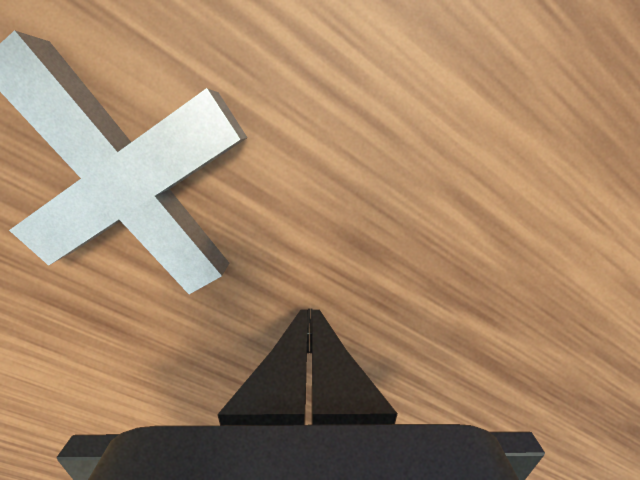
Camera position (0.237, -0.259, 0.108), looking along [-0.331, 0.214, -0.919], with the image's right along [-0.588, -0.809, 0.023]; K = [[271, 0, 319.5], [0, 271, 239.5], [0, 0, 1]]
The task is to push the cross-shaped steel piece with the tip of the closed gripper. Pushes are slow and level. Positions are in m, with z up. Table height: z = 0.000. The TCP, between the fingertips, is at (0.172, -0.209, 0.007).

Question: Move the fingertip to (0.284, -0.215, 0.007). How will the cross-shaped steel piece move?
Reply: It slides, and turns counterclockwise by about 40° (seen from above).
